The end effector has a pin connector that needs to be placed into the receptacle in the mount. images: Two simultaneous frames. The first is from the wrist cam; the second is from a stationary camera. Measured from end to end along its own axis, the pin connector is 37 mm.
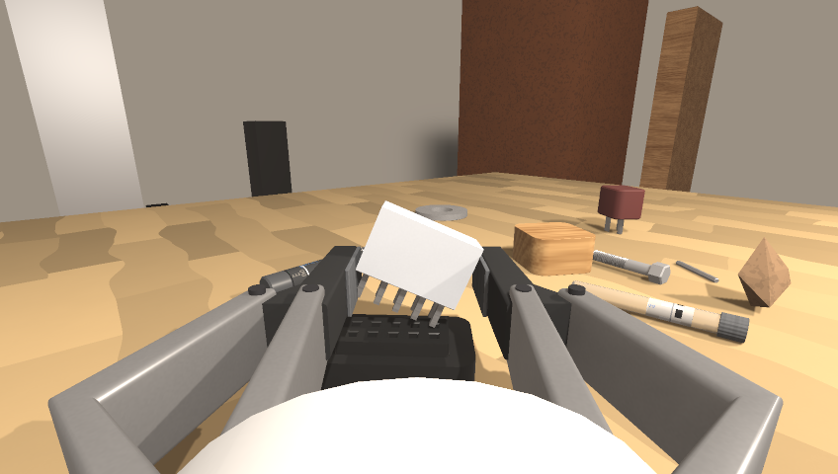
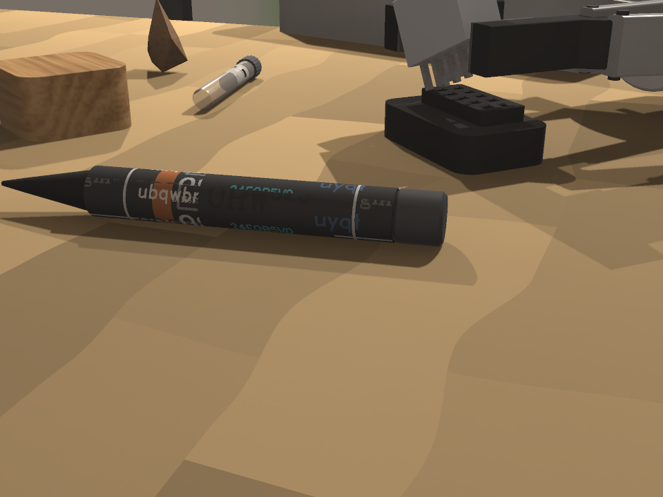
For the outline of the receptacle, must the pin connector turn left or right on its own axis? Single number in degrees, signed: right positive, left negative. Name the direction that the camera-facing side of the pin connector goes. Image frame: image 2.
-3
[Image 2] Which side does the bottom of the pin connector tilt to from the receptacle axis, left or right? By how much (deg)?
Right, 17°
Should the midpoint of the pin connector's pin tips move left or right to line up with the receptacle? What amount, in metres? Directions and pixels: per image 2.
Right, 0.0045 m
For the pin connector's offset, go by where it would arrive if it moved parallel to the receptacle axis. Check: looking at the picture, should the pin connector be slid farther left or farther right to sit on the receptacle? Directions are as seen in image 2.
Farther right
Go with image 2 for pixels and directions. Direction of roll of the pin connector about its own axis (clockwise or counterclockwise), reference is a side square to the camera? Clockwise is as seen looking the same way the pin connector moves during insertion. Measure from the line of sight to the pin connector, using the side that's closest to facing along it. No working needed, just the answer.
Counterclockwise
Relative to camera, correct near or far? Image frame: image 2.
Far
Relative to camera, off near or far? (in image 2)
Near
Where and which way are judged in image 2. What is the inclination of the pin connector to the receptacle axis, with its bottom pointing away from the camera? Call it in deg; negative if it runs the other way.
-17
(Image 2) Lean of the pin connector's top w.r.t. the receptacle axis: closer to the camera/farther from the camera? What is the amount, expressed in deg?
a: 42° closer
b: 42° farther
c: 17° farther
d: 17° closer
c
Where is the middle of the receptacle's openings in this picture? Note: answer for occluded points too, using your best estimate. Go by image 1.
(393, 329)
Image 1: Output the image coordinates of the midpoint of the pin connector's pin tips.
(395, 306)
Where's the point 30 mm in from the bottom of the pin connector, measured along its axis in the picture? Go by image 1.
(425, 240)
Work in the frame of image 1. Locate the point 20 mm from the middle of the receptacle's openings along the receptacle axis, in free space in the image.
(393, 282)
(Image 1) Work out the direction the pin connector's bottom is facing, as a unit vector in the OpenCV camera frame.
[-0.40, 0.90, 0.18]
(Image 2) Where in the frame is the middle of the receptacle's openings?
(471, 96)
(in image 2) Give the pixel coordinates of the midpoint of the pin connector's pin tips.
(460, 79)
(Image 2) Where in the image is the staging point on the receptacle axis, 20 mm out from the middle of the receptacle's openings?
(474, 44)
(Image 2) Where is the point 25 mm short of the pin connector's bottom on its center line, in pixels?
(445, 14)
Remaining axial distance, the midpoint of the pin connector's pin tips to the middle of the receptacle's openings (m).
0.0073 m
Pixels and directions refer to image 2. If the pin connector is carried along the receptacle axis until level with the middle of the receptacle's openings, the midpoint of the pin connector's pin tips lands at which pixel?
(459, 98)
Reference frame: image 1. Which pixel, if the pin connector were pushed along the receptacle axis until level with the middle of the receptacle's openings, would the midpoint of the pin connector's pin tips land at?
(395, 322)
